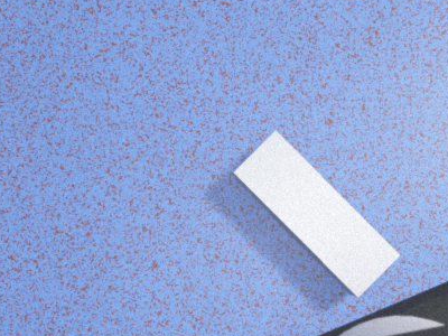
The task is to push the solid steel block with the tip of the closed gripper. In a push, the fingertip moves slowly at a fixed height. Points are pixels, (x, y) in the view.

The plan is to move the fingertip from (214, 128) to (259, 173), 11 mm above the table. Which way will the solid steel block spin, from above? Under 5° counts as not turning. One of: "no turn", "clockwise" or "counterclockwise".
no turn
